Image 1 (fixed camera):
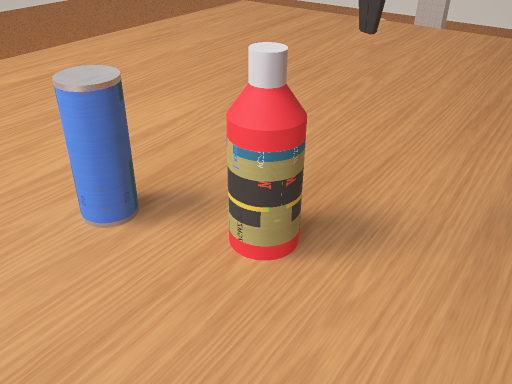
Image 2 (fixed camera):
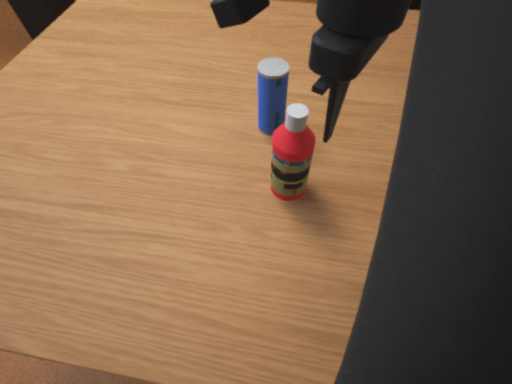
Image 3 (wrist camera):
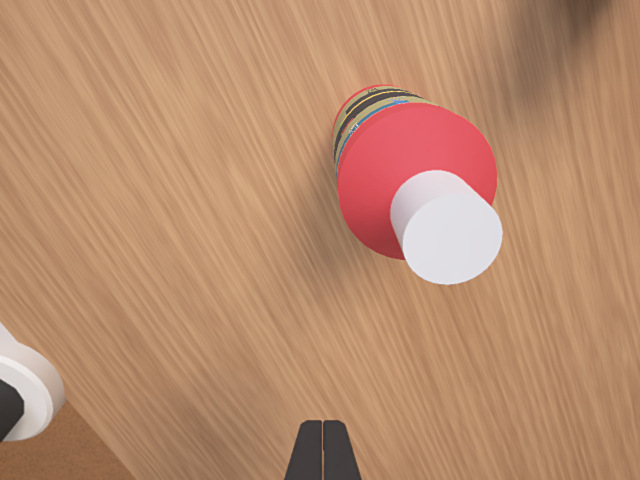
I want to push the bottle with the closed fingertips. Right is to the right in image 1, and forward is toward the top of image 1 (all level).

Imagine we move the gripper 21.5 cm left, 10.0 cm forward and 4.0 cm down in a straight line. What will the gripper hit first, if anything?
Nothing
